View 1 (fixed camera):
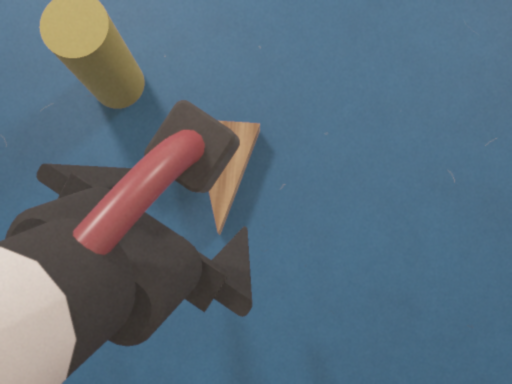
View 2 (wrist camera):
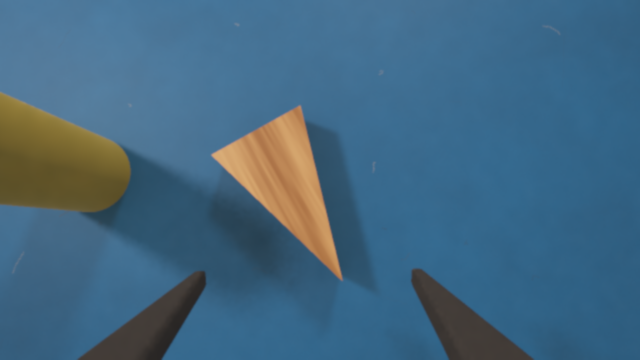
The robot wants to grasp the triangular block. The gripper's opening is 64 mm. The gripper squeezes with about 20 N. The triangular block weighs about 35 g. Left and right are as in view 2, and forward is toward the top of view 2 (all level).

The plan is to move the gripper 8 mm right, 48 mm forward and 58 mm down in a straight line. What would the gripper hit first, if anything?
Nothing
